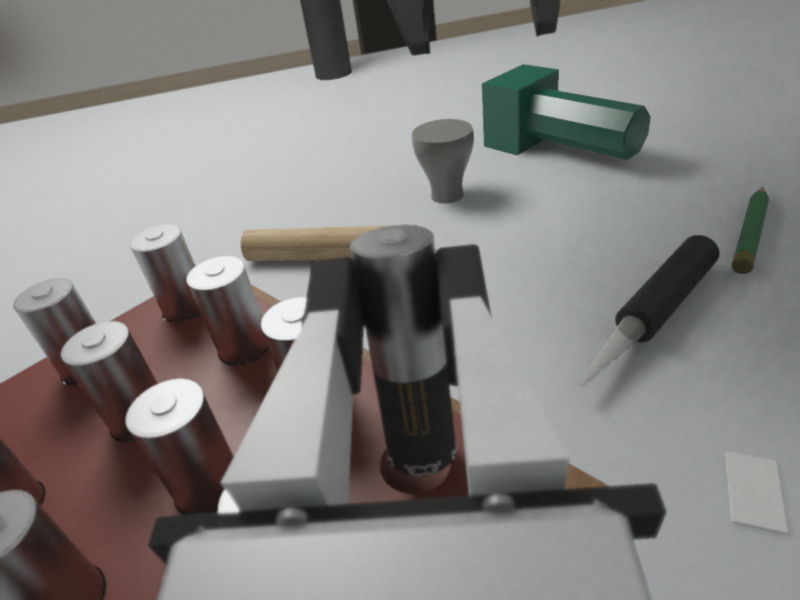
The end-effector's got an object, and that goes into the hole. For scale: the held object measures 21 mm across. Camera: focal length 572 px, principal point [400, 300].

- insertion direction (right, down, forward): [0.12, 0.79, 0.61]
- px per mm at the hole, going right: 3.2
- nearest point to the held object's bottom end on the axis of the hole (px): [413, 453]
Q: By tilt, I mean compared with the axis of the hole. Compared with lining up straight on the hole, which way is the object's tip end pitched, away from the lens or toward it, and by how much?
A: Toward the lens, 10°
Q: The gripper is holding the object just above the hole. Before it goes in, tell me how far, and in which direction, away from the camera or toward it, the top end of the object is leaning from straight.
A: 10 degrees, away from the camera
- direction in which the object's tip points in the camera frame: [0.13, 0.88, 0.46]
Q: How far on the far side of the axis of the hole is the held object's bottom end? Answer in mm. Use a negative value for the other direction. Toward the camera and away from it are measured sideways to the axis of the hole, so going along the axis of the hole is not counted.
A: 0.3
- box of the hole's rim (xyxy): [379, 434, 450, 494]
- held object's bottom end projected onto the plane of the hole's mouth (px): [423, 460]
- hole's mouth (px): [414, 462]
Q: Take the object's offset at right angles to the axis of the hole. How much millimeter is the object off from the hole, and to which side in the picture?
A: 2.8 mm to the right
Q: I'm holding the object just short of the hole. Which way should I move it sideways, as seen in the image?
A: Left.
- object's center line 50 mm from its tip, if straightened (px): [402, 328]
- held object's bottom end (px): [422, 451]
